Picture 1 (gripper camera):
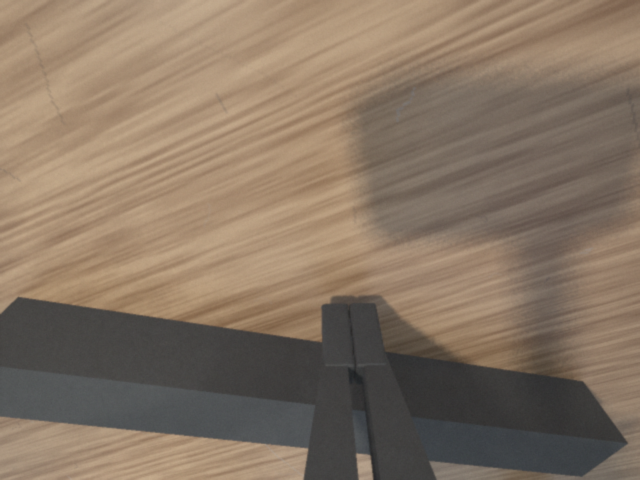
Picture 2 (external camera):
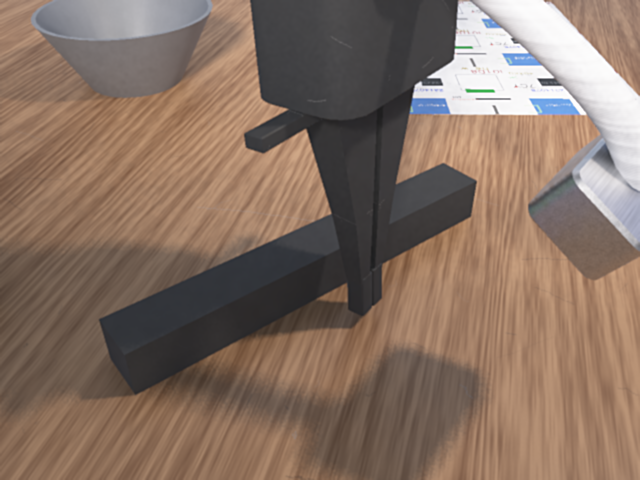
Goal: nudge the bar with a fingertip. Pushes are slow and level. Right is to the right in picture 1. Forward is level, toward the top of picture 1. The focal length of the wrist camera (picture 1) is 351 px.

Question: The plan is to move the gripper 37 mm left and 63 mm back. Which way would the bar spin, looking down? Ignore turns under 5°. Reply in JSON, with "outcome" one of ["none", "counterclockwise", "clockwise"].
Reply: {"outcome": "counterclockwise"}

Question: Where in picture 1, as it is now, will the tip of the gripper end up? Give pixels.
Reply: [253, 420]
